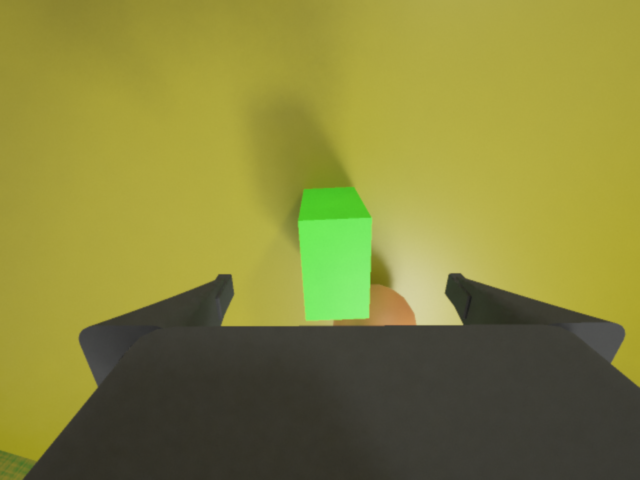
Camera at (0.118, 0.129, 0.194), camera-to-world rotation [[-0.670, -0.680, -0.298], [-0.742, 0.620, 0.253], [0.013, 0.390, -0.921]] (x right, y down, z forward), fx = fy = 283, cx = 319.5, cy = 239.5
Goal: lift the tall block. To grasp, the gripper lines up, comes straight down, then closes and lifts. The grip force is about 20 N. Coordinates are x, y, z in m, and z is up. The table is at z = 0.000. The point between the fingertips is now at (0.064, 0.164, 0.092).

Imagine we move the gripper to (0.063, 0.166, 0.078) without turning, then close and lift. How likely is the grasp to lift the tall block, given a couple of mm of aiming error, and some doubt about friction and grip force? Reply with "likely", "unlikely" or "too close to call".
unlikely

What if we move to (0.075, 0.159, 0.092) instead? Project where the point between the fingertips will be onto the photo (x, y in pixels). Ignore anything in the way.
(332, 258)

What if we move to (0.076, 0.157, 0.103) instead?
(335, 267)

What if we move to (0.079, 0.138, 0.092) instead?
(367, 219)

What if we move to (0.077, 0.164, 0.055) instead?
(318, 230)

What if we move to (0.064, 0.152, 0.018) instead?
(345, 212)

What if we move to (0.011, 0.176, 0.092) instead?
(392, 367)

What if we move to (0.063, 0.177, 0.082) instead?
(319, 289)

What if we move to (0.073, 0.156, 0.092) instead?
(339, 258)
